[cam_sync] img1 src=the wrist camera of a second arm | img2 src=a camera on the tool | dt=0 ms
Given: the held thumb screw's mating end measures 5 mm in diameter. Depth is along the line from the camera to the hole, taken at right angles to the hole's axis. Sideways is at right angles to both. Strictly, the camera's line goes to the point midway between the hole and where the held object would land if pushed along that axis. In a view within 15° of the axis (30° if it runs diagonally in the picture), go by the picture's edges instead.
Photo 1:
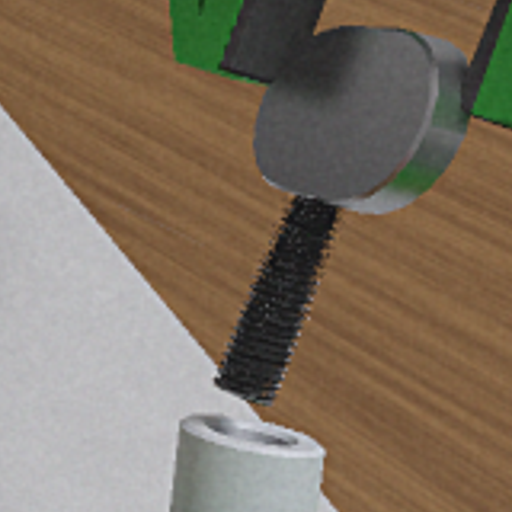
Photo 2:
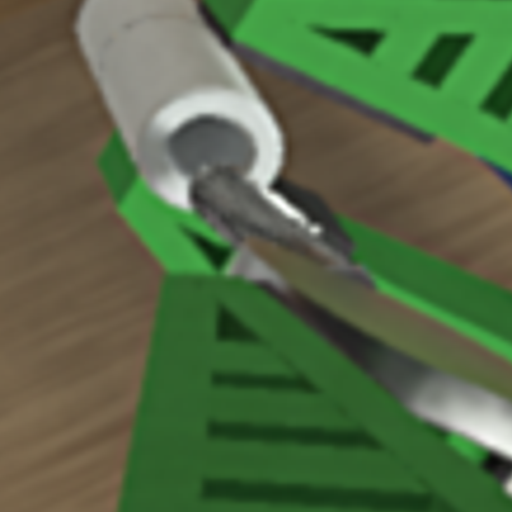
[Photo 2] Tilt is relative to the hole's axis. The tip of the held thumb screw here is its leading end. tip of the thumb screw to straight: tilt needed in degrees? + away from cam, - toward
-3°
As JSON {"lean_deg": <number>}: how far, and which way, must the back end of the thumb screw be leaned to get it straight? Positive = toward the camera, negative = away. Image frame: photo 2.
{"lean_deg": -3}
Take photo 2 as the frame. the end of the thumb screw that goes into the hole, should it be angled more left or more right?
right
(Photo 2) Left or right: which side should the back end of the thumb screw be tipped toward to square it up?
Left
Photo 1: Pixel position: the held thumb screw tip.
[242, 394]
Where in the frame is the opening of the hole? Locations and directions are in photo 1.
[250, 431]
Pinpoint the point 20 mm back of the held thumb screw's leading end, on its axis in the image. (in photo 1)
[326, 178]
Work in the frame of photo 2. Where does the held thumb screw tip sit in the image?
[217, 192]
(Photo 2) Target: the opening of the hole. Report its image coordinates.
[208, 152]
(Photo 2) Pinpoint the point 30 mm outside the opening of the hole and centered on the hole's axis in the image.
[343, 395]
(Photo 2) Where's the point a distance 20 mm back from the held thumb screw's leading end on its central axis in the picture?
[356, 311]
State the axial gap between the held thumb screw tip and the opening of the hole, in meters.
0.003
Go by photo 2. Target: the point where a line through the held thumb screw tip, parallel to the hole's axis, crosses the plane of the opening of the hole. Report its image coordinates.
[205, 169]
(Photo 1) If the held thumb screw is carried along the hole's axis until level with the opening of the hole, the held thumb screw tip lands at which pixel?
[237, 432]
